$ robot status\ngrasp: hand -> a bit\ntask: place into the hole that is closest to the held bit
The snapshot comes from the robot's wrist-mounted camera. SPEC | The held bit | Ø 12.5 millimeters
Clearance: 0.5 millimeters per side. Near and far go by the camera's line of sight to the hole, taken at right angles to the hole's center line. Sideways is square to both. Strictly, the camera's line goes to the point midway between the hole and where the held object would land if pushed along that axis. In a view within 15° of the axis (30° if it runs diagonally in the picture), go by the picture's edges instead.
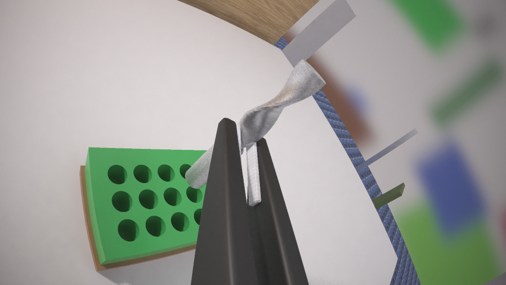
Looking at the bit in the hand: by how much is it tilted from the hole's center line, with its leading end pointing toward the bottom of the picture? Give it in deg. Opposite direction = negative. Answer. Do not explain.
0.3
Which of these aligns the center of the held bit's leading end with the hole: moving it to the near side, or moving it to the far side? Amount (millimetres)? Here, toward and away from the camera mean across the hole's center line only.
3 mm to the far side
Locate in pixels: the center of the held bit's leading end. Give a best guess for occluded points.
(194,179)
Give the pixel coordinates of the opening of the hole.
(172,196)
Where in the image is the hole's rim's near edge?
(166,202)
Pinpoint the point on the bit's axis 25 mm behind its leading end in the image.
(218,157)
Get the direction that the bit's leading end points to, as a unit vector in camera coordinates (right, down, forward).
[-0.64, 0.54, 0.55]
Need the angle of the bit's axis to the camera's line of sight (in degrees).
39.4
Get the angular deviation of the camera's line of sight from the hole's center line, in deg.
32.2
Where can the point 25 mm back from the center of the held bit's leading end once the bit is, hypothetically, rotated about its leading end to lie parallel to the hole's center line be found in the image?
(218,157)
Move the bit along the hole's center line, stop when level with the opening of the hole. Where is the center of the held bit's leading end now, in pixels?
(171,200)
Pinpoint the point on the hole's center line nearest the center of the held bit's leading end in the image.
(195,175)
